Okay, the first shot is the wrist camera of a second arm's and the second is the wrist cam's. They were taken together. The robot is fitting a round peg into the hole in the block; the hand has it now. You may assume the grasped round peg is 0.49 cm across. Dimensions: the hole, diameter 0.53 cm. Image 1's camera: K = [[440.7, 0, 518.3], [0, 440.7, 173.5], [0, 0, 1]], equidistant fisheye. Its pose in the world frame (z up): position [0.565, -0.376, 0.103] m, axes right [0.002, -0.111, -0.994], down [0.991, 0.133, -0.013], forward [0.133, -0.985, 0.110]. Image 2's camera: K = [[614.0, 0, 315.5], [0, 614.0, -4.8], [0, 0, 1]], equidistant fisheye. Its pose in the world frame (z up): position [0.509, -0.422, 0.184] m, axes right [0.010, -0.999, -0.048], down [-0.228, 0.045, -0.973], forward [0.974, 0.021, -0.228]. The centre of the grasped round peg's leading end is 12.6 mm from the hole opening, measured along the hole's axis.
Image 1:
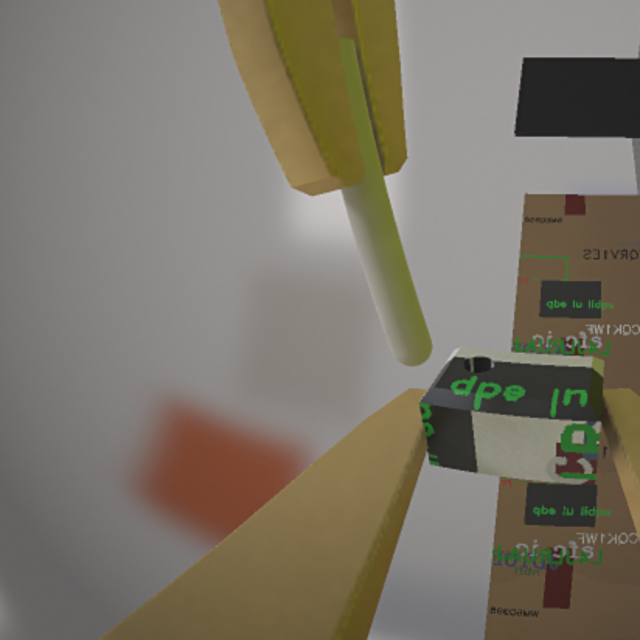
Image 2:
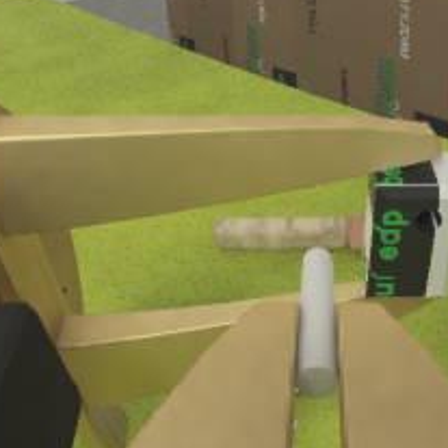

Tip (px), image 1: (417, 363)
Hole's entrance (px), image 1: (478, 364)
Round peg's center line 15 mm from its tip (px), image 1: (378, 242)
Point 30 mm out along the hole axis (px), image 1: (468, 187)
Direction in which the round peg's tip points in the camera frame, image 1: [0.23, 0.97, 0.09]
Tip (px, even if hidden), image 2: (317, 256)
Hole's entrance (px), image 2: (428, 221)
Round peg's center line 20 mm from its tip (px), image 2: (317, 313)
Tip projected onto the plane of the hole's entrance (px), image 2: (318, 216)
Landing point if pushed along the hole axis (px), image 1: (430, 442)
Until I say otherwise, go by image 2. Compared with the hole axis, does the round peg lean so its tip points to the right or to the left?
Left
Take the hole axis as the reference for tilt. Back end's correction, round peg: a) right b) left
b
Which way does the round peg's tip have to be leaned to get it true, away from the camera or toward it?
Toward
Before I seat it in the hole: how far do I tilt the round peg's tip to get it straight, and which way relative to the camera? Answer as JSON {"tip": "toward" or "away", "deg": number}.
{"tip": "toward", "deg": 12}
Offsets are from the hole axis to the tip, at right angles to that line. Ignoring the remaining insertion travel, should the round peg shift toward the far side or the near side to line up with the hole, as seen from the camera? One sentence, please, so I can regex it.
It should shift toward the far side.
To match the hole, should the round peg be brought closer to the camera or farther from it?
Farther
